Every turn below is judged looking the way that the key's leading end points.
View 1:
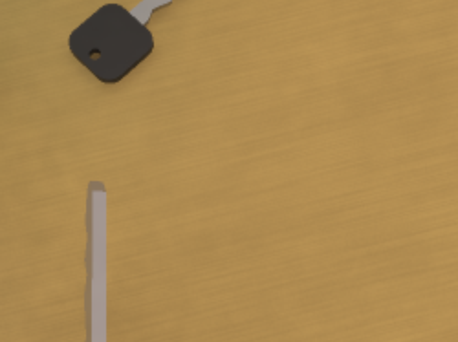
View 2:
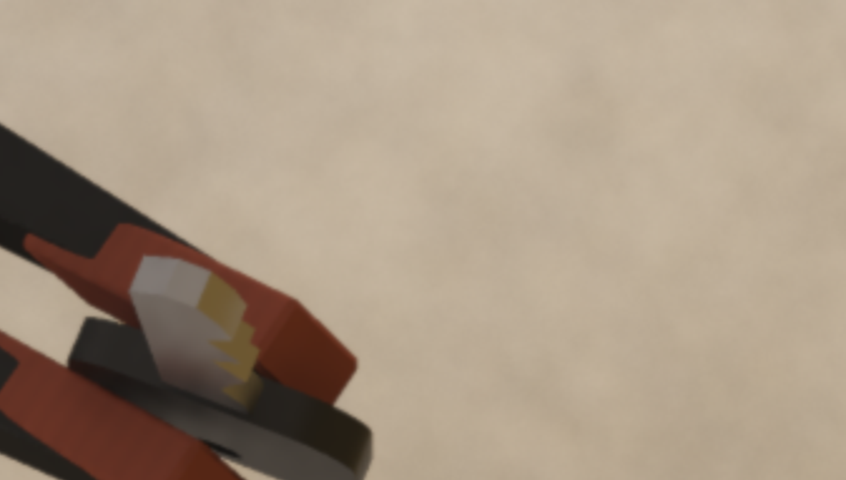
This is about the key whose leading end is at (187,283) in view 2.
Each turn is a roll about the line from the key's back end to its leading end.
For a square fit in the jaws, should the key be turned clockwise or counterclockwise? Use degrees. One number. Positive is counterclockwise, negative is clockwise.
12
